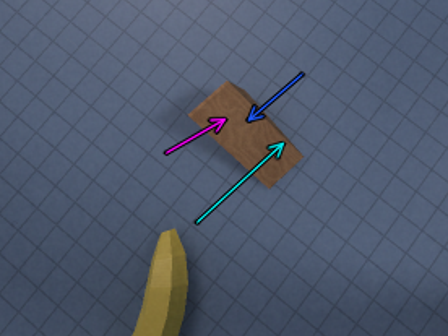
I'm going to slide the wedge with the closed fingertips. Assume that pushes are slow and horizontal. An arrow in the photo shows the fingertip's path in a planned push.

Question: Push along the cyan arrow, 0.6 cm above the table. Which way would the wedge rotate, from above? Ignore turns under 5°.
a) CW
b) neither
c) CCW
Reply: c
